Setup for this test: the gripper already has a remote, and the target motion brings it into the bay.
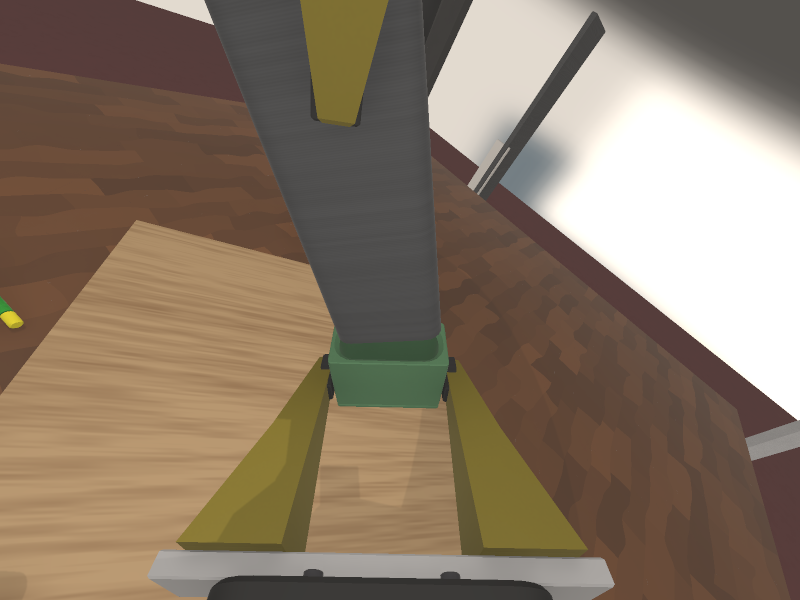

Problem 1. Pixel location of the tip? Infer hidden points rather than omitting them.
(389, 328)
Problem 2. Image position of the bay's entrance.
(389, 341)
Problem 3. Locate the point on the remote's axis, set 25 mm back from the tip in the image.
(378, 279)
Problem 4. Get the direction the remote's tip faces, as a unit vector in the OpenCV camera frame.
[0.14, 0.72, 0.68]
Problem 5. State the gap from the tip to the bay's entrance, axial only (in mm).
8.8 mm
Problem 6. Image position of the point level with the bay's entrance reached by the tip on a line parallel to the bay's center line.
(389, 342)
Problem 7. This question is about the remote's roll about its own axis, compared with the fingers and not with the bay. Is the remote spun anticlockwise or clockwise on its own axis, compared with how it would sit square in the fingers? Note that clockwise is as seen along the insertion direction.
clockwise
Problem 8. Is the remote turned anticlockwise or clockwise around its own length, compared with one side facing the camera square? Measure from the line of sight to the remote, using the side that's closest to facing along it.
clockwise
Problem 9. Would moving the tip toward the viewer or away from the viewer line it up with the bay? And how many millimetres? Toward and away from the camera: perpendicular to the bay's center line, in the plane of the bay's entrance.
away, 0.3 mm
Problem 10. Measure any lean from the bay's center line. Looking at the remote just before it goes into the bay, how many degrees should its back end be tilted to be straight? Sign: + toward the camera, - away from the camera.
+2.1°
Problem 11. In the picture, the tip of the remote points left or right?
right
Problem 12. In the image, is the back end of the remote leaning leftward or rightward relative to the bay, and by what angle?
Leftward, 9.2°
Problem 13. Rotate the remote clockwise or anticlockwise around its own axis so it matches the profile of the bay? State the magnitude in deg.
anticlockwise, 2.2°
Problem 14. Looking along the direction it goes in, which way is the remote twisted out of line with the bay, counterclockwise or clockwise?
It's twisted 2.2° clockwise out of line.
